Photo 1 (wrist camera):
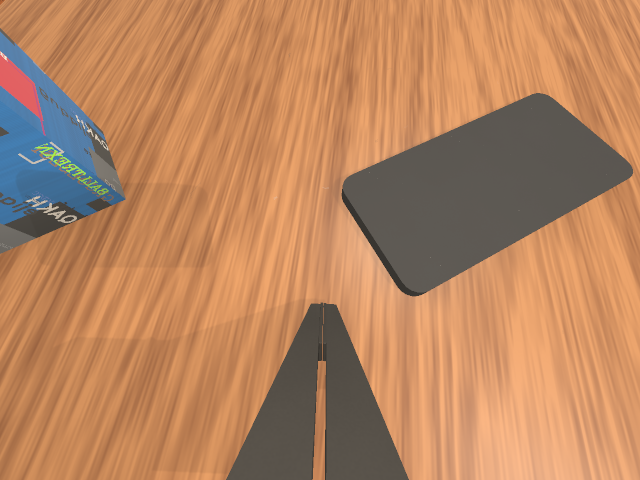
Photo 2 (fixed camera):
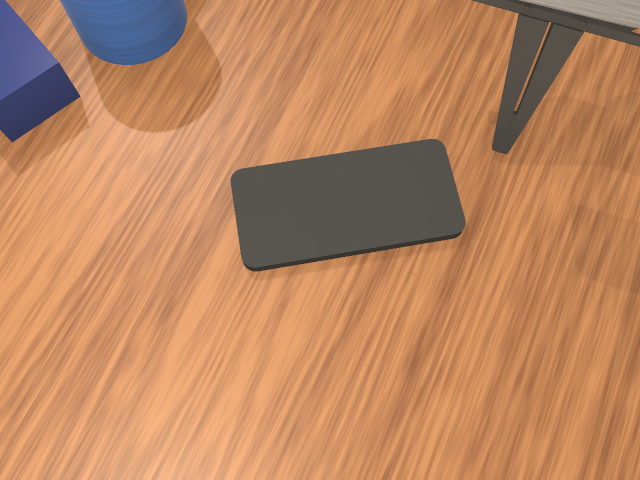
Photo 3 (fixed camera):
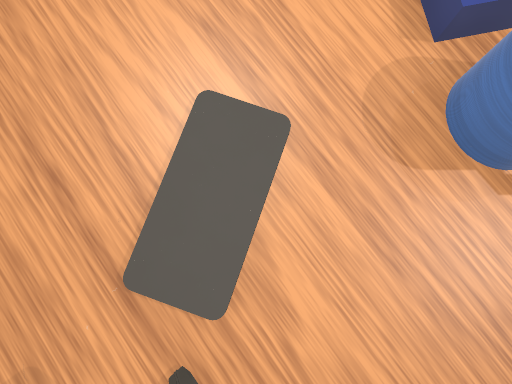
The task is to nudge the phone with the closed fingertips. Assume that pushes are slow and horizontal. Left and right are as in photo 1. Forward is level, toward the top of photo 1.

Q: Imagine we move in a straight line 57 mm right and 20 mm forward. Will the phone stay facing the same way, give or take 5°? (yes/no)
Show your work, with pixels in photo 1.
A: The push goes from (323, 310) to (440, 268).
In photo 1, it goes mostly right.
The center of mass is at (484, 181).
The push's line passes below the center of mass.
Pushing right, below the center of mass, turns it counterclockwise.
Answer: no
